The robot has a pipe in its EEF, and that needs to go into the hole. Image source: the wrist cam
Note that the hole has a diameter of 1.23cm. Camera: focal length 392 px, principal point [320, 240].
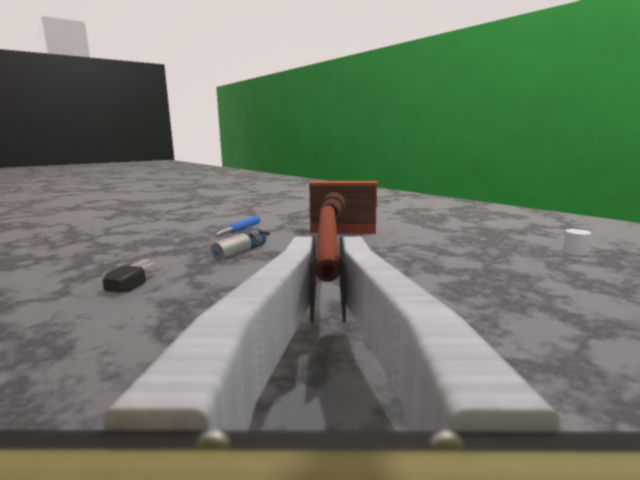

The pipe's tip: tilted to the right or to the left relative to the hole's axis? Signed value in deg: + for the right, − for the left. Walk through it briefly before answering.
Tip at [327, 212]
50 mm back along its center line: [327, 227]
If it were straight, that would be at [319, 227]
The difference has a component of 8.1 px to the right
At about 1.56 px/mm, that's 8.1 / 1.56 = 5.2 mm
Its rear end leans asin(5.2 / 50) = 6° that way, so its tip points to the left
Answer: -6

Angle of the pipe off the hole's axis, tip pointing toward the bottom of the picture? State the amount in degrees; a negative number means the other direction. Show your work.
Tip at [327, 212]
50 mm back along its center line: [327, 227]
If it were straight, that would be at [319, 227]
The difference has a component of 0.4 px toward the top of the picture
At about 1.53 px/mm, that's 0.4 / 1.53 = 0.3 mm
Its rear end leans asin(0.3 / 50) = 0° that way
Answer: 0

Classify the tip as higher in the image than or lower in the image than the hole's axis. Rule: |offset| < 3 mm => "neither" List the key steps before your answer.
Tip at [327, 212], hole at [329, 213]
Gap along the axis ≈ 18.4 mm
Pushed straight in, it lands at [329, 208]
Its miss has a component of 5.1 px toward the top of the picture
Scale that way ≈ 1.22 px/mm
Offset = 5.1 / 1.22 = 4.2 mm
Answer: Higher

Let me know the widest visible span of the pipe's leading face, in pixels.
14 px

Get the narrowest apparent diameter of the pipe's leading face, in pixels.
14 px

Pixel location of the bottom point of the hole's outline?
[329, 220]

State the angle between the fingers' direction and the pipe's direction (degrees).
0°

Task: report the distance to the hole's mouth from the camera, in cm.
31.7 cm
